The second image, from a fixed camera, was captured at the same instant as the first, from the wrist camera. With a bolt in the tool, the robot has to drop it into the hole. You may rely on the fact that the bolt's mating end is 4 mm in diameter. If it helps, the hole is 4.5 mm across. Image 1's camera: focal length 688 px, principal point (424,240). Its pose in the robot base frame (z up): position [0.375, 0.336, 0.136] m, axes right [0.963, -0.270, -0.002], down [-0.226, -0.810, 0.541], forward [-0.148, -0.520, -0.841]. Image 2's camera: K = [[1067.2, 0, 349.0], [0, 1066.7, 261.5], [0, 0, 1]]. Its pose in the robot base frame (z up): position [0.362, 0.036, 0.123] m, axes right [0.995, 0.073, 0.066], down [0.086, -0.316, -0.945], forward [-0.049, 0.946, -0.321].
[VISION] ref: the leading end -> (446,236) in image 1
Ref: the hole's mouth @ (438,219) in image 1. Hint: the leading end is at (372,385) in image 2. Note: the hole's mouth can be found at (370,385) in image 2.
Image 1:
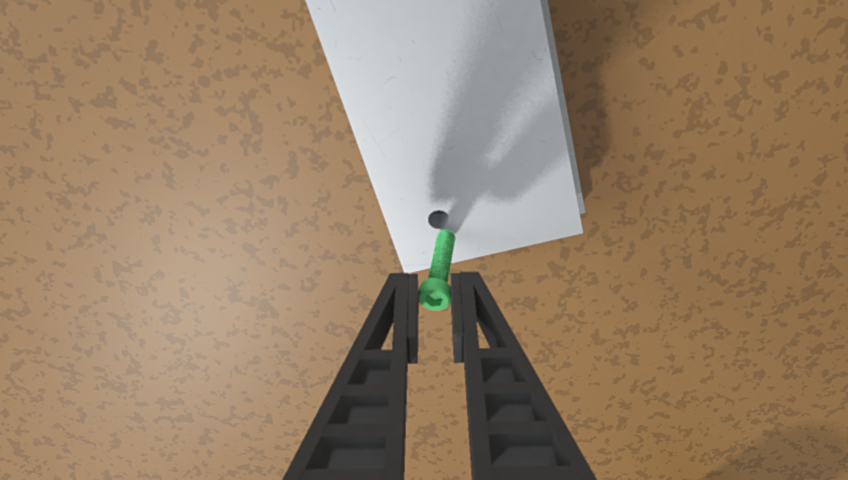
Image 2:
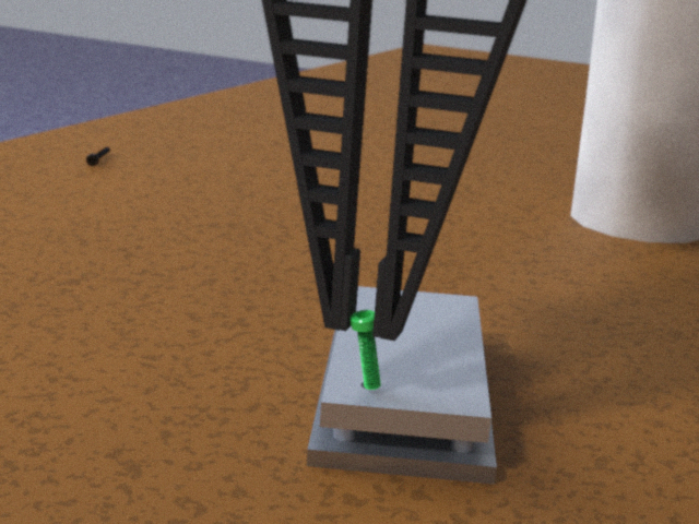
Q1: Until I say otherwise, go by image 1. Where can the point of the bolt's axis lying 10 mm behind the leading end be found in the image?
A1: (439,269)
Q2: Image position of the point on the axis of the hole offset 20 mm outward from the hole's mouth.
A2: (440,277)
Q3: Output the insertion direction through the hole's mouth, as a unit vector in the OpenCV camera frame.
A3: [0.00, -0.54, 0.84]
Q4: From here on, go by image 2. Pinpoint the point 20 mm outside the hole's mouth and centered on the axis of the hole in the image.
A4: (376,306)
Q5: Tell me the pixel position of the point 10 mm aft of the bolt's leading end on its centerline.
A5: (367,347)
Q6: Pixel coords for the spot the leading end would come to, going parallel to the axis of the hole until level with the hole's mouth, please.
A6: (372,392)
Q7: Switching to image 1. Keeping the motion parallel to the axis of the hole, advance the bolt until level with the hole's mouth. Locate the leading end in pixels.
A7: (446,232)
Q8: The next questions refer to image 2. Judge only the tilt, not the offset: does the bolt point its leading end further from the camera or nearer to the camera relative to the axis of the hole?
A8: further
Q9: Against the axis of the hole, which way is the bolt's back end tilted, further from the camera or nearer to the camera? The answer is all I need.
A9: nearer
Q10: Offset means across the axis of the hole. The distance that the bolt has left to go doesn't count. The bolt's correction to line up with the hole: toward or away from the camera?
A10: Away
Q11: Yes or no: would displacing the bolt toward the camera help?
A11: No
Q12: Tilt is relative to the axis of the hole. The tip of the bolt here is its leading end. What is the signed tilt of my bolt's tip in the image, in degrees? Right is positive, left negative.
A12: 10.5°
